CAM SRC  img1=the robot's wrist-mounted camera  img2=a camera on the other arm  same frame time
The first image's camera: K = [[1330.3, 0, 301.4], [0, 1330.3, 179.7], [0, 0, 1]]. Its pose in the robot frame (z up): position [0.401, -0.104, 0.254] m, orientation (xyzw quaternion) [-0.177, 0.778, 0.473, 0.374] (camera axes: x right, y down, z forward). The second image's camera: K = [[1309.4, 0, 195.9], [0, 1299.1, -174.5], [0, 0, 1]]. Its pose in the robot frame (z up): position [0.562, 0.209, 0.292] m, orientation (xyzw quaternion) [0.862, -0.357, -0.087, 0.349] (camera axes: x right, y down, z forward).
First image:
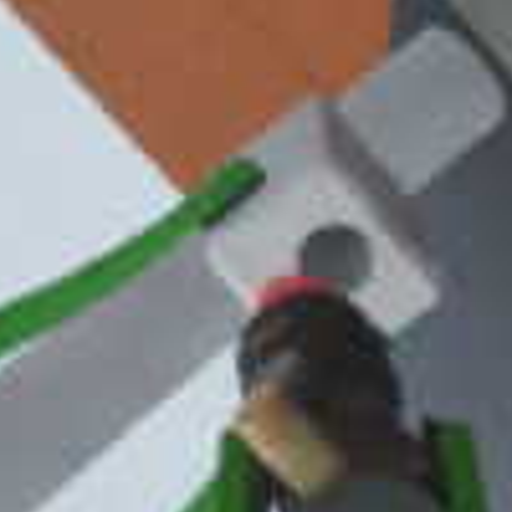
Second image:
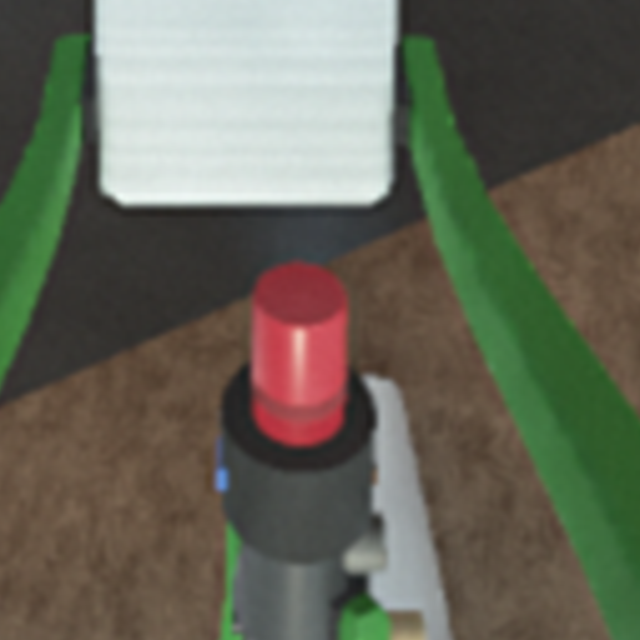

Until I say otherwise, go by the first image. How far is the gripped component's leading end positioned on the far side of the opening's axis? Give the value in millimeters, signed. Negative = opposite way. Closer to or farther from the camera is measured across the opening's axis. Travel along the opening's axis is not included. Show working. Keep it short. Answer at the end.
The first image: tip at (291, 307), opening at (336, 260)
The second image: tip at (300, 294), opening at (254, 135)
Let g be the gap along the axis, d the offset away from the first image's camera, and s the offset to the right in the first image
s ≈ -8.1 mm
In the first image it looks 5.9 mm out along the axis: 0.41 g + 0.91 d + 0.04 s = 5.9
In the second image it looks 19.3 mm out along the axis: 0.87 g + 0.27 d - 0.42 s = 19.3
Solving: g = 18.8 mm, d = -1.6 mm
Answer: -1.6

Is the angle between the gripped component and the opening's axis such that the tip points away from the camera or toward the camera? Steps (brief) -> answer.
If it were straight, the gripped component would be seen about 26° from end-on
It's seen about 23° from end-on
Its tail end leans 26 - 23 = 3° toward the camera, so its tip points away from the camera
Answer: away

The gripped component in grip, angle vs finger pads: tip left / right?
left
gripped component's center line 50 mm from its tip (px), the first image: (343, 463)
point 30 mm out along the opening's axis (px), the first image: (351, 343)
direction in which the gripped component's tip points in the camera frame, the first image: [-0.13, -0.27, 0.95]
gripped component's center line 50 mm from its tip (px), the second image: (295, 573)
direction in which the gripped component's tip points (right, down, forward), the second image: [-0.02, -0.92, -0.38]
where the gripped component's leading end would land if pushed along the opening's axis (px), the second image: (302, 161)
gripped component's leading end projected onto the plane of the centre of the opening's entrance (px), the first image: (287, 258)
